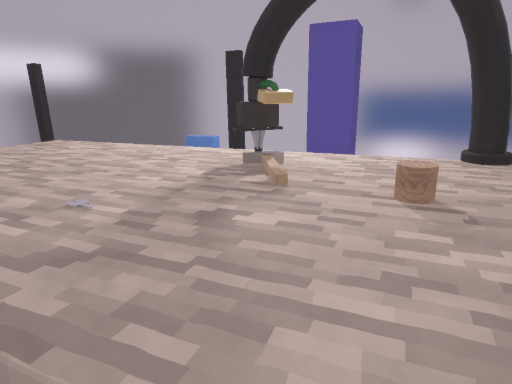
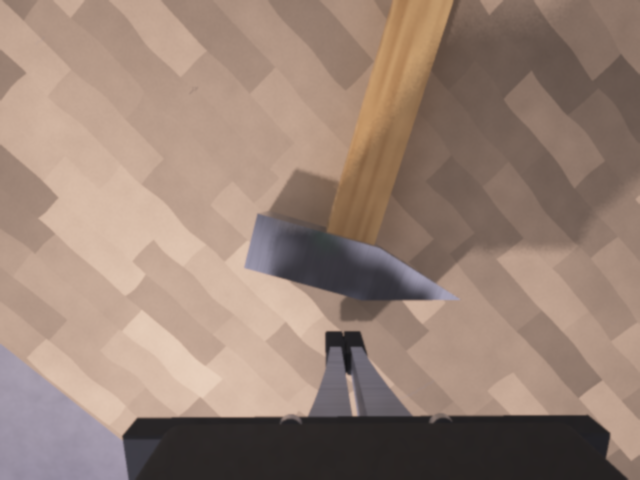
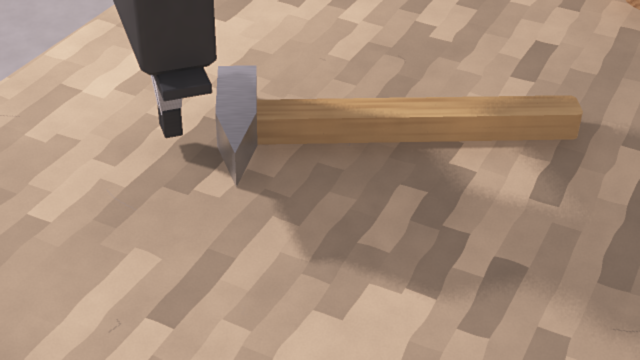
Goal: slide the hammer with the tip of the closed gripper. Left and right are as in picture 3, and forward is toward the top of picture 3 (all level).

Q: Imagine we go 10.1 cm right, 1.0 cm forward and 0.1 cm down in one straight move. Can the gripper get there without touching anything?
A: No.
